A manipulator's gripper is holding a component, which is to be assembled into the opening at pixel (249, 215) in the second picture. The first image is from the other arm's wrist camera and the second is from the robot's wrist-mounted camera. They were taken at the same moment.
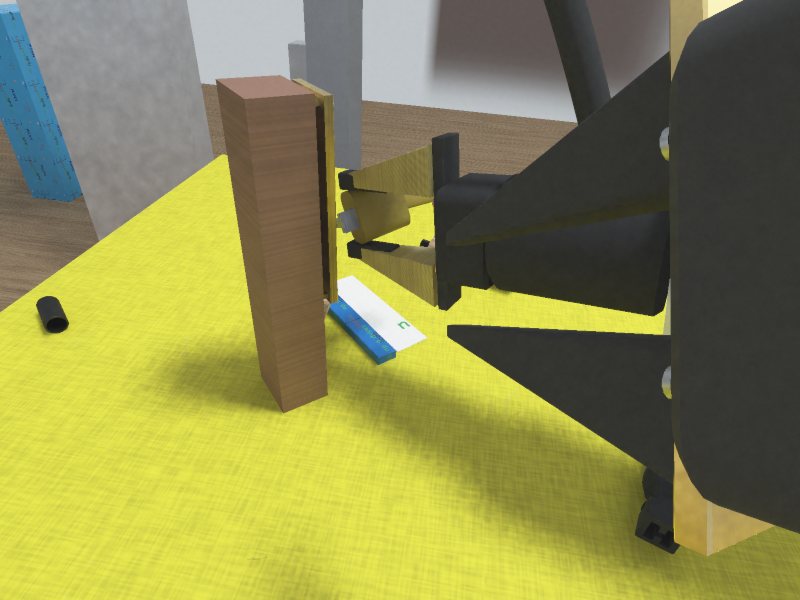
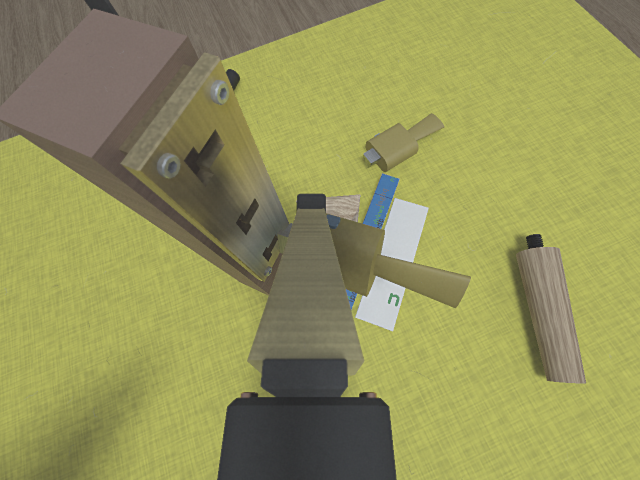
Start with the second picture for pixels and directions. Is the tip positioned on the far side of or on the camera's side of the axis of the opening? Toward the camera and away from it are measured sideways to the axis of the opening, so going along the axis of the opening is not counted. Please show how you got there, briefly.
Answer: The second picture: tip at (284, 235), opening at (249, 215)
The first picture: tip at (338, 223), opening at (322, 199)
Let g be the gap along the axis, d the offset away from the second picture's camera, and s the offset downward in the second picture
s ≈ 1.9 mm
In the second picture it looks 17.3 mm out along the axis: 0.9 g + 0.43 d = 17.3
In the first picture it looks 14.9 mm across the axis (down is positive): 0.75 d + 0.66 s = 14.9
Solving: g = 10.5 mm, d = 18.2 mm
So: Far side

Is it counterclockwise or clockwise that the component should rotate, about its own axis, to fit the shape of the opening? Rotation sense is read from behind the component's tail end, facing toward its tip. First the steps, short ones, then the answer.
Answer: Across its tip, its midline runs from (278, 243) to (290, 227)
Matched to the opening, that would run from (279, 245) to (289, 224)
So it's rolled about 25° clockwise
So: Counterclockwise

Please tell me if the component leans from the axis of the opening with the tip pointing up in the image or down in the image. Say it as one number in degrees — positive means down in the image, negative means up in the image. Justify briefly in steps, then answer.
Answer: Tip at (284, 235)
50 mm back along its center line: (395, 271)
If it were straight, that would be at (392, 279)
The difference has a component of 9.2 px up in the image
At about 2.48 px/mm, that's 9.2 / 2.48 = 3.7 mm
Its tail end leans asin(3.7 / 50) = 4° that way, so its tip points down in the image
So: 4

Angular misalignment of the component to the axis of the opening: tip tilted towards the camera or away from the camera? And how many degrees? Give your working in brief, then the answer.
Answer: If it were straight, the component would be seen about 72° from end-on
It's seen about 66° from end-on
Its tail end leans 72 - 66 = 6° towards the camera, so its tip points away from the camera
So: Away, 6 deg

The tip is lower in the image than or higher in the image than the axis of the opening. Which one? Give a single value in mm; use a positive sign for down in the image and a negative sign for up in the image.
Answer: 1.9

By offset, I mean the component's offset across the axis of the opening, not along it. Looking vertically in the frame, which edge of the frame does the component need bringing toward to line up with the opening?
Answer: The top edge
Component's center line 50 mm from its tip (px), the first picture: (409, 196)
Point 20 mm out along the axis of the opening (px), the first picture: (355, 192)
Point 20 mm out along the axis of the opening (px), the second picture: (294, 234)
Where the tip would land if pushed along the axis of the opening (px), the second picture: (263, 226)
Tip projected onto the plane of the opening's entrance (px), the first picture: (321, 227)

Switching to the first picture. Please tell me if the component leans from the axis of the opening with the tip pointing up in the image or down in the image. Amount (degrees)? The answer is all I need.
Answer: Down, 7 deg

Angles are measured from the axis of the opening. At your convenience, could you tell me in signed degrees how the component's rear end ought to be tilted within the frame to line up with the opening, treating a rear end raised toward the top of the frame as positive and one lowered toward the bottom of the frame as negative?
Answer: -7°
